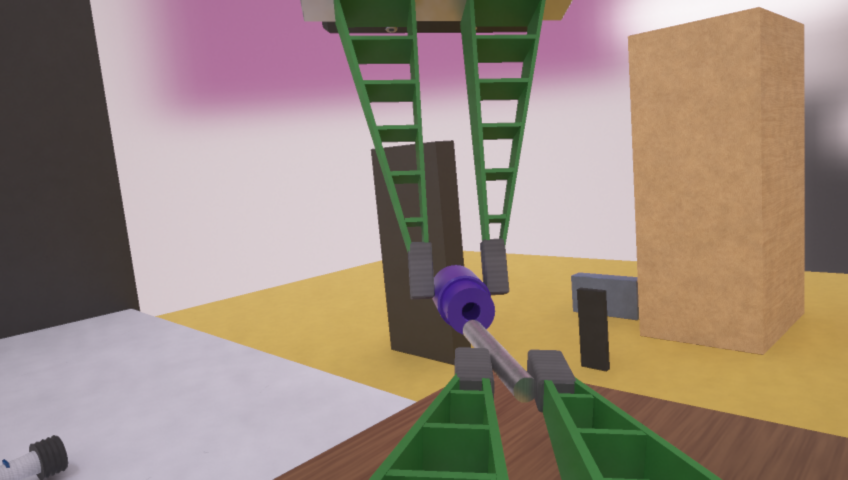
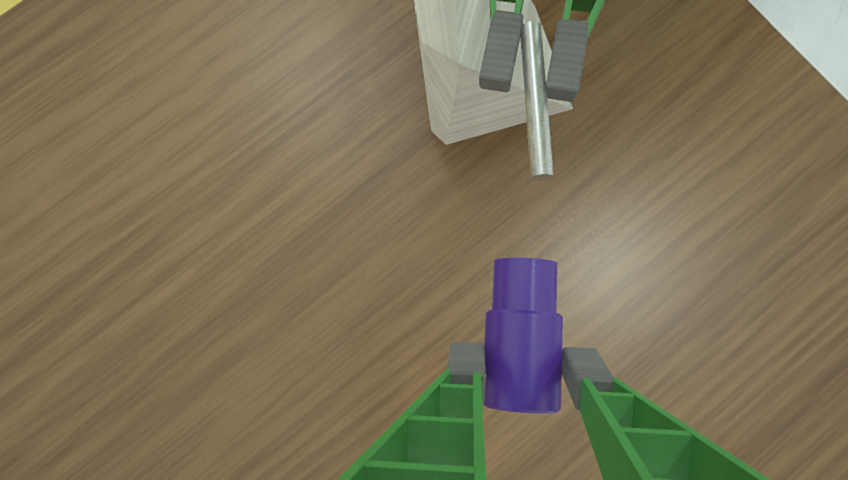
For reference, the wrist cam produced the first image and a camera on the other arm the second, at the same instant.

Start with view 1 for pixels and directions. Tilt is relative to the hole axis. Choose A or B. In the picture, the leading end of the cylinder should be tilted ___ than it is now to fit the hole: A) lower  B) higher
A
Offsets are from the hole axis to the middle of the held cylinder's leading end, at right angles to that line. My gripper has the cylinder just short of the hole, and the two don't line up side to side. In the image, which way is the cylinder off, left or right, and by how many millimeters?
Left, 3.4 mm
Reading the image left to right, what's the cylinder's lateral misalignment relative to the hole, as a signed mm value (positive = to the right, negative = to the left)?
-3.4 mm
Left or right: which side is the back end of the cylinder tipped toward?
Right
